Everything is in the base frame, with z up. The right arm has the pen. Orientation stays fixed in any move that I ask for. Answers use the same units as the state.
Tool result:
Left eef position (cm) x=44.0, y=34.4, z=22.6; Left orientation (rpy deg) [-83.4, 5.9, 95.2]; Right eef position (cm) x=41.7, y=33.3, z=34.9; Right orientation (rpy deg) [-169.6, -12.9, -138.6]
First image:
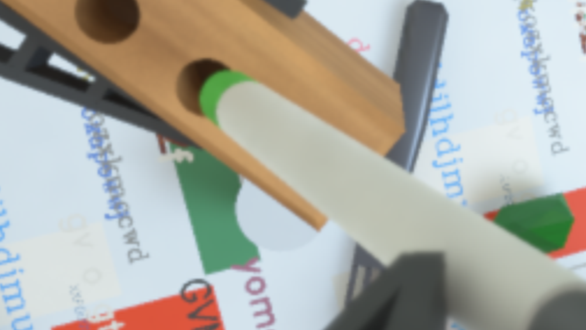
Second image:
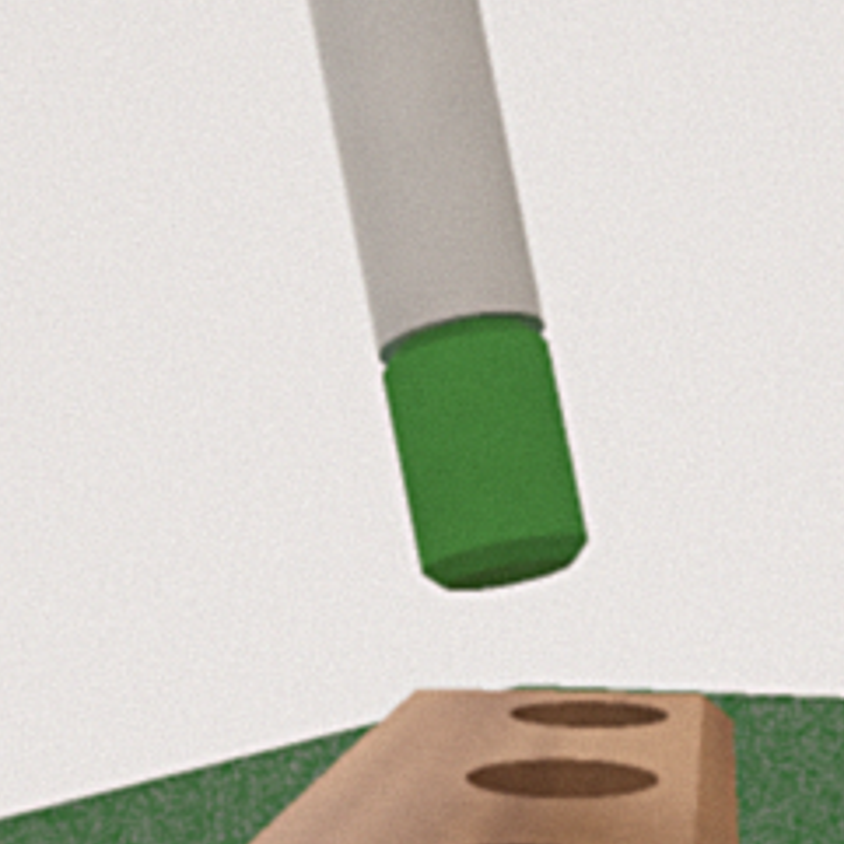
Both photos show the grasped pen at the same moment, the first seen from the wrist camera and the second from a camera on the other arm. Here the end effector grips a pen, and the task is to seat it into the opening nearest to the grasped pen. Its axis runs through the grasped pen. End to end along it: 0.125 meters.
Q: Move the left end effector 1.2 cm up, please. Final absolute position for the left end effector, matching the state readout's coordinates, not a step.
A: x=44.0, y=34.4, z=23.8
